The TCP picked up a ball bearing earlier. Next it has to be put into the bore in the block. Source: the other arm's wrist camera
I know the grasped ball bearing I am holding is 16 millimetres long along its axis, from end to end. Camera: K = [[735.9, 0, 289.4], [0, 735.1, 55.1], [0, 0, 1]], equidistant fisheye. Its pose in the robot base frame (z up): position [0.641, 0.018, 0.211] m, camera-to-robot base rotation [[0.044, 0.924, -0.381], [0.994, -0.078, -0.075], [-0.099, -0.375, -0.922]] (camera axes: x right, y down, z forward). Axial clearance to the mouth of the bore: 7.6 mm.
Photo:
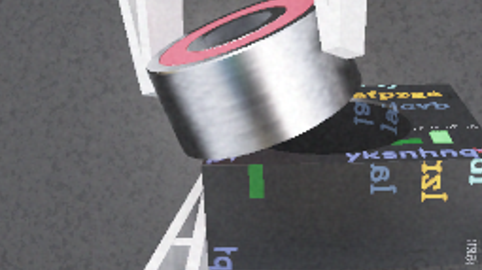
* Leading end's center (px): x=270, y=109
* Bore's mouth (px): x=323, y=122
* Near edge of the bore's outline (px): x=327, y=153
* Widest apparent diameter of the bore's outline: 175 px
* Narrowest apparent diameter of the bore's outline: 56 px
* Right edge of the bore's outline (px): x=410, y=120
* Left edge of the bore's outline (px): x=236, y=123
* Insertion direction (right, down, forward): [0.02, 0.97, 0.23]
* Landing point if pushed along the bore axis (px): x=271, y=150
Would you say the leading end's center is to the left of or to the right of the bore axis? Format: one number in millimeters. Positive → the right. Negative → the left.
-9.8
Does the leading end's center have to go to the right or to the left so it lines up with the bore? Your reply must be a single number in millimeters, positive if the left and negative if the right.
-9.8
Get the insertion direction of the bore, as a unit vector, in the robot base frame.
[0.81, -0.07, -0.58]
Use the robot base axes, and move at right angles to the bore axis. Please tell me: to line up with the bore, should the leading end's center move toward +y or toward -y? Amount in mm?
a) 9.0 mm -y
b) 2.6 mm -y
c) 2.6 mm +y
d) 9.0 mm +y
d
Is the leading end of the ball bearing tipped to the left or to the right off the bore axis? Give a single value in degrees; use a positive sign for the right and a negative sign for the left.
+20
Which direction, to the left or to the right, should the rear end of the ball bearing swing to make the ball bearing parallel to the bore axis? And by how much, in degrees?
20 degrees right
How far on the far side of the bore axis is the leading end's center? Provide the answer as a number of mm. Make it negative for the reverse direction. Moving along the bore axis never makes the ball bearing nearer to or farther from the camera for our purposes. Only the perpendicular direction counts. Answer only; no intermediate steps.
-15.6
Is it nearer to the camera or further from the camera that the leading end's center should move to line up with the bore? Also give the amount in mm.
15.6 mm further
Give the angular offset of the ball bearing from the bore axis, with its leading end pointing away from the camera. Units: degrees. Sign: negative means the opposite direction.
+2
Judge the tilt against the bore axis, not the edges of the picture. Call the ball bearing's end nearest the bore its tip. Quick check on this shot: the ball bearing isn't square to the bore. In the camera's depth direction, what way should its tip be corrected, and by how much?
Toward the camera, 2°
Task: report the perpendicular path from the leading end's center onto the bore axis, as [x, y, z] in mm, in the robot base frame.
[-8.8, 9.0, -13.4]
